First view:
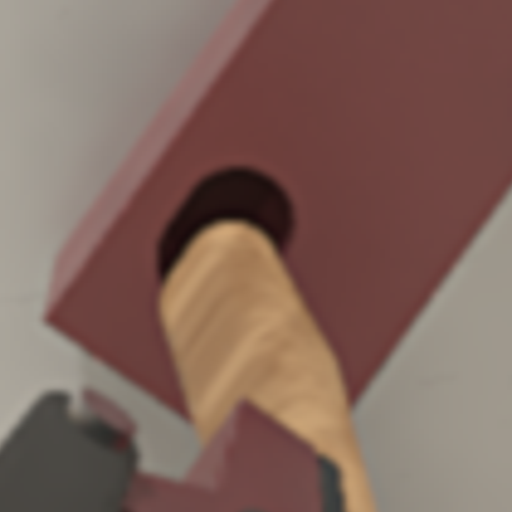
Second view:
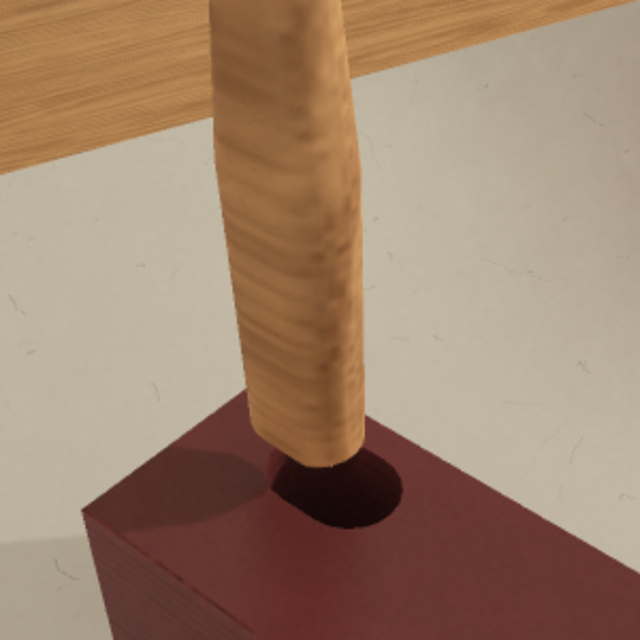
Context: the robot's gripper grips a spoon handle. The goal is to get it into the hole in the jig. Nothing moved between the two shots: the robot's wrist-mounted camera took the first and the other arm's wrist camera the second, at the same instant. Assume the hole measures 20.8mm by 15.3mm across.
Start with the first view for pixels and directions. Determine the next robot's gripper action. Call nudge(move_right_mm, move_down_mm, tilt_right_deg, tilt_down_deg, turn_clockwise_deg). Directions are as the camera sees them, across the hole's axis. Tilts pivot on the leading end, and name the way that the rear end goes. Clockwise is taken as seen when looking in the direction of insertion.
nudge(1.6, -3.6, -5, -2, 0)
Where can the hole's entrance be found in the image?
[225, 240]
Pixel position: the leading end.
[214, 277]
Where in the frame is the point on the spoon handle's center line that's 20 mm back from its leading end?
[235, 326]
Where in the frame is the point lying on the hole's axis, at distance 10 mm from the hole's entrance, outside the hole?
[229, 258]
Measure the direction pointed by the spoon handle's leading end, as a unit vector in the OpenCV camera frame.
[-0.10, -0.09, 0.99]
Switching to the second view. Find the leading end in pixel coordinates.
[308, 443]
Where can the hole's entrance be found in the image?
[333, 478]
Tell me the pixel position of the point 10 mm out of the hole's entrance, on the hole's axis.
[334, 427]
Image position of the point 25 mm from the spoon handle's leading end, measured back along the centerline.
[298, 308]
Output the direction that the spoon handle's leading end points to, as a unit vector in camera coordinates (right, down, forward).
[0.02, 0.60, 0.80]
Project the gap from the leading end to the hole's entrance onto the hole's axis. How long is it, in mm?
5.0 mm
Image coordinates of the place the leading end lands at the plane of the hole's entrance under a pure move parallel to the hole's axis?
[309, 468]
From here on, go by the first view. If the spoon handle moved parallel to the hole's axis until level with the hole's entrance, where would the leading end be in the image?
[213, 267]
